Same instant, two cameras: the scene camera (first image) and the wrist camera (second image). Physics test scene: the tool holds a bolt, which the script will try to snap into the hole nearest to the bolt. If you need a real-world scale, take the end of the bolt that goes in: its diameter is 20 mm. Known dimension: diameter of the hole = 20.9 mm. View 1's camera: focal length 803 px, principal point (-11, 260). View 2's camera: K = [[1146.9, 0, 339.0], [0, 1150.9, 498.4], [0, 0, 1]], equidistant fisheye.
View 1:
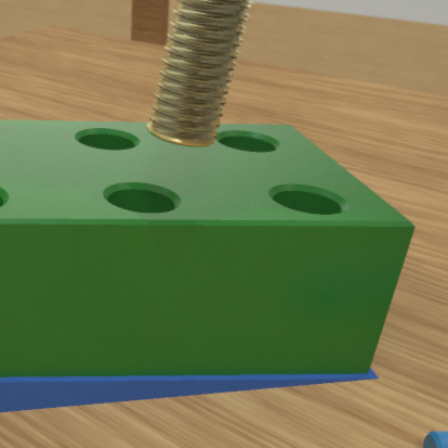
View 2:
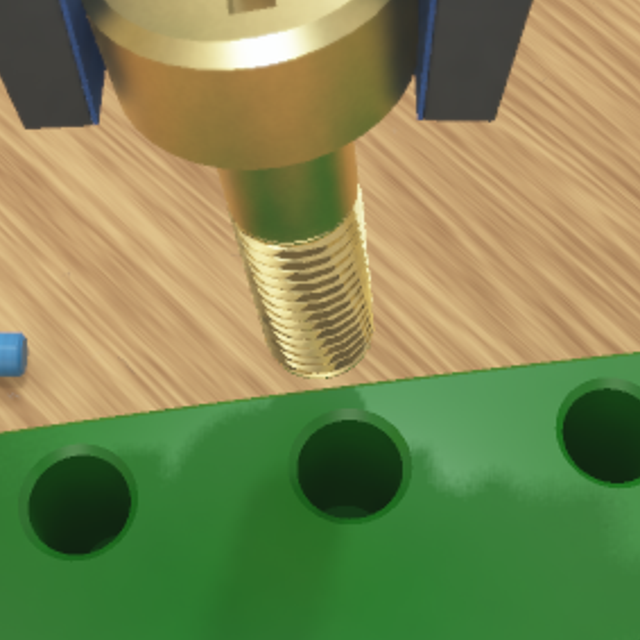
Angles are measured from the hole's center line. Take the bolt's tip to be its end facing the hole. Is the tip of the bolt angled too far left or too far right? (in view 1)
Too far left
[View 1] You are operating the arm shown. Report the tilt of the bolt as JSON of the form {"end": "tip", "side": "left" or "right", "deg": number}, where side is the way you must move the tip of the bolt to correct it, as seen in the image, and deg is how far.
{"end": "tip", "side": "right", "deg": 5}
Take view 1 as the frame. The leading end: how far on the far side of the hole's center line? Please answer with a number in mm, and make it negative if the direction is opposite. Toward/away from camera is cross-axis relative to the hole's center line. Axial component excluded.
-14.3
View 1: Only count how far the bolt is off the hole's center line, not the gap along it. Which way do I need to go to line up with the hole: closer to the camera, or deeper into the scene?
Deeper into the scene.
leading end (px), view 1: (180, 135)
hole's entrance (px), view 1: (141, 197)
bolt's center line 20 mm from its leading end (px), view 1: (198, 64)
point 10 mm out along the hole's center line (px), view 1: (146, 166)
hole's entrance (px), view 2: (350, 465)
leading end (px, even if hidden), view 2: (320, 332)
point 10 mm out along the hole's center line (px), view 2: (351, 445)
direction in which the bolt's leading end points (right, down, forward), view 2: [0.08, 0.33, 0.94]
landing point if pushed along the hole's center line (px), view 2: (320, 392)
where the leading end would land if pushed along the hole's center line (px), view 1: (166, 219)
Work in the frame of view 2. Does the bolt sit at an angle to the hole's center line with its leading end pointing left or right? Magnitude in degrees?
5° right
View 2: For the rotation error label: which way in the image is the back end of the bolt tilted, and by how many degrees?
Left, 5°
